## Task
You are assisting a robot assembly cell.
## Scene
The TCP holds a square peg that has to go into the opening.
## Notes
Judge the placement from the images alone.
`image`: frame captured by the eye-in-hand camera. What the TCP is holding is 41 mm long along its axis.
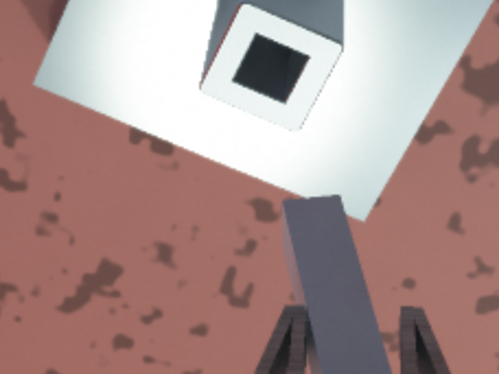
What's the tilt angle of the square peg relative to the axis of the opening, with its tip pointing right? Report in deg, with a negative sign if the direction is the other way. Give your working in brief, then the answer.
Tip at [310, 218]
20 mm back along its center line: [337, 324]
If it were straight, that would be at [306, 310]
The difference has a component of 32.5 px right
At about 8.38 px/mm, that's 32.5 / 8.38 = 3.9 mm
Its tail end leans asin(3.9 / 20) = 11° that way, so its tip points left
So: -11
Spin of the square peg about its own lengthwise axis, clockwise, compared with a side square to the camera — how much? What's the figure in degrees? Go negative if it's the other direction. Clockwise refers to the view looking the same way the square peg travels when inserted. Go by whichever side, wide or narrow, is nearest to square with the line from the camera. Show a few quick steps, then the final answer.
Across its tip, its midline runs from [281, 221] to [339, 215]
Square to the camera, that would run from [282, 226] to [338, 211]
So it's rolled about 11° clockwise
So: 11
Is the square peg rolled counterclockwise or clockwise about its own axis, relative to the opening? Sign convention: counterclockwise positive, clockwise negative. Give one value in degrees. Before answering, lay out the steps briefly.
Across its tip, its midline runs from [281, 221] to [339, 215]
Matched to the opening, that would run from [284, 211] to [336, 225]
So it's rolled about 26° counterclockwise
So: 26
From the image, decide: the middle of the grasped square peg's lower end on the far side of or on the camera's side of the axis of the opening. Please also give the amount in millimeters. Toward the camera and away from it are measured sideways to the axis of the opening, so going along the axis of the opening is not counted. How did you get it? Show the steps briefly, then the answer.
Tip at [310, 218], opening at [270, 69]
Gap along the axis ≈ 32.2 mm
Pushed straight in, it lands at [315, 103]
Its miss has a component of 31.4 px away from the camera
Scale that way ≈ 5.85 px/mm
Offset = 31.4 / 5.85 = 5.4 mm
So: Far side, 5.4 mm
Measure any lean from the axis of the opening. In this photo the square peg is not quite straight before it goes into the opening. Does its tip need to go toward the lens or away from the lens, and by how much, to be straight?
Away from the lens, 6°
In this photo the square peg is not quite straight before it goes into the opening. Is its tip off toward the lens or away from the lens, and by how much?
Toward the lens, 6°
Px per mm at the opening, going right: 6.6
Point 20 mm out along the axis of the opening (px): [263, 133]
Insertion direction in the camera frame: [0.01, -0.45, 0.89]
